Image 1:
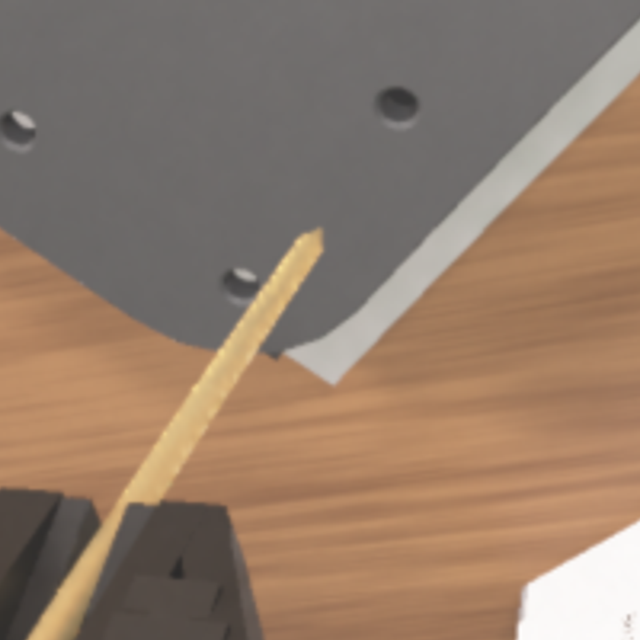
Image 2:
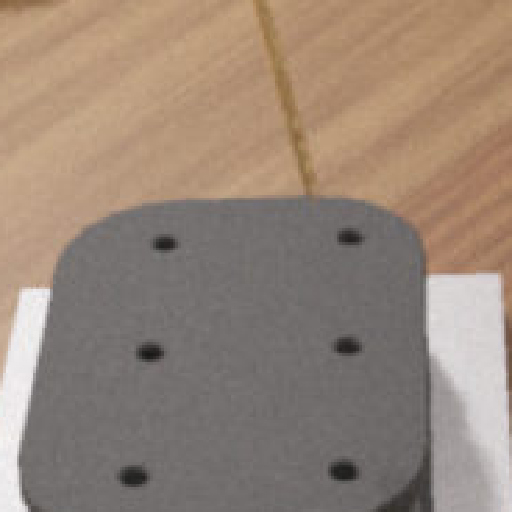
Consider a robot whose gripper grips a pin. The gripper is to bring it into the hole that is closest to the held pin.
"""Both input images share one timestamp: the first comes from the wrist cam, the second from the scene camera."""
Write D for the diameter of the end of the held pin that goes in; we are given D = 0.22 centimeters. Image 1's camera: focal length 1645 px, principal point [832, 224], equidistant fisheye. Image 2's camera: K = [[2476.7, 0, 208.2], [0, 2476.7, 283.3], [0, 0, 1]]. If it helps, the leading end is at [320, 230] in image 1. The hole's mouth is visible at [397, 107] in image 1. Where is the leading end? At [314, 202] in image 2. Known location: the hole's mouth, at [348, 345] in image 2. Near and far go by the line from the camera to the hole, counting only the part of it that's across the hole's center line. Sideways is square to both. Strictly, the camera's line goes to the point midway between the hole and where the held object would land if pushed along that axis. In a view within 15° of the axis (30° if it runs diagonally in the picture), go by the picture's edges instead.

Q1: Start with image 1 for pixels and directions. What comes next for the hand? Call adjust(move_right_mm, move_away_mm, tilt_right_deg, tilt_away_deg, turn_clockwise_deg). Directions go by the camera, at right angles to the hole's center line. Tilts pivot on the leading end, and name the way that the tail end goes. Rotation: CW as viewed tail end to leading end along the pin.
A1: adjust(3.3, 1.4, 8, 8, 0)
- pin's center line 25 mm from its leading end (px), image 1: [224, 371]
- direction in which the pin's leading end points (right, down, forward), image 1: [0.00, -0.40, 0.92]
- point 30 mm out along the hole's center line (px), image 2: [337, 172]
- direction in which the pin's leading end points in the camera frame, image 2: [0.25, 0.85, 0.47]
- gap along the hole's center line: 25.1 mm
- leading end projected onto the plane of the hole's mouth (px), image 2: [324, 345]
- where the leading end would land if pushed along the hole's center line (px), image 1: [369, 86]
